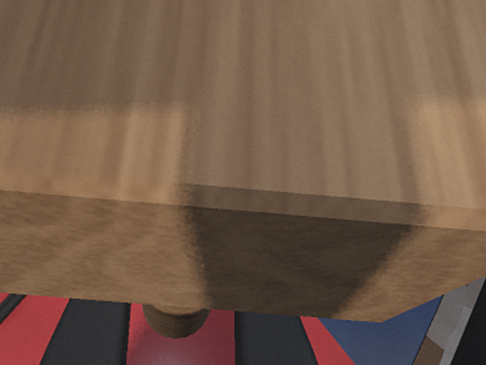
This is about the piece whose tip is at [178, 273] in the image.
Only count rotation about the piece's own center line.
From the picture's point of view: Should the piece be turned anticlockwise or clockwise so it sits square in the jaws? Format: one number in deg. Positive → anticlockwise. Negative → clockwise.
+3
